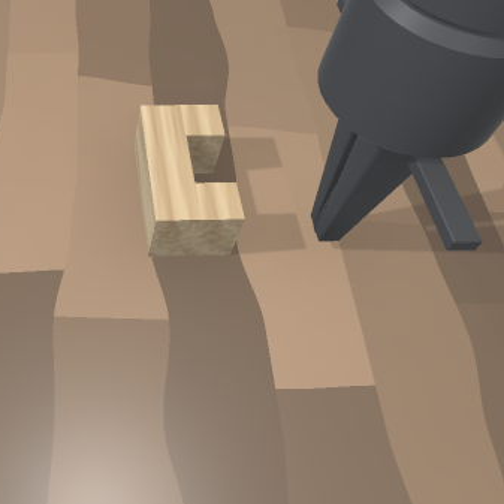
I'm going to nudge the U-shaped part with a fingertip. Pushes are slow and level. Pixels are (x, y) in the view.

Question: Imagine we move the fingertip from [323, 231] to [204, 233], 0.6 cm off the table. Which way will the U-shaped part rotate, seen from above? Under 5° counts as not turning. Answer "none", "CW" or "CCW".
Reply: CW
